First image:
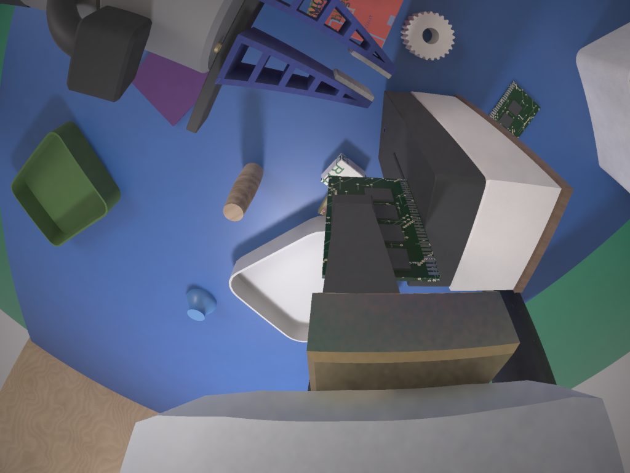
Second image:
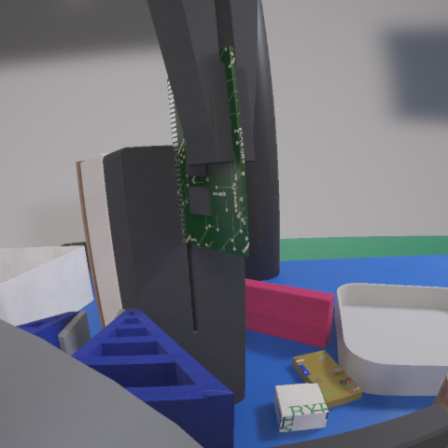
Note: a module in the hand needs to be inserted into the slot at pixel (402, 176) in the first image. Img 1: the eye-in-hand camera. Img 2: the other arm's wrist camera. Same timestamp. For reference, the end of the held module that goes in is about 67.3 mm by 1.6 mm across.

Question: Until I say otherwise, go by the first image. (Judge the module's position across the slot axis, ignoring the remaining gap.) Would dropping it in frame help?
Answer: No
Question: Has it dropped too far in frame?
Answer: Yes
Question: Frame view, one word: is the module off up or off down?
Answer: down
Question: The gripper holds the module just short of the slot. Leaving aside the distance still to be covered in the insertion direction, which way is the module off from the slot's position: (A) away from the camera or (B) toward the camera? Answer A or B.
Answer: B
